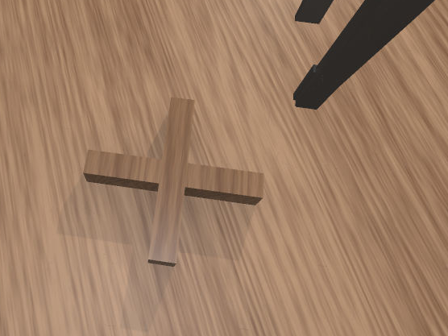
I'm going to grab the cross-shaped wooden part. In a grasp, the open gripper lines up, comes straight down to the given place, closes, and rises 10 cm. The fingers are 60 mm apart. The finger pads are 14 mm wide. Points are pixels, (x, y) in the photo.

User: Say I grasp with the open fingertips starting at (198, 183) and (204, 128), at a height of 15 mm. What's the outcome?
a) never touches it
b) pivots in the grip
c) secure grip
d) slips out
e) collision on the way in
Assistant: e
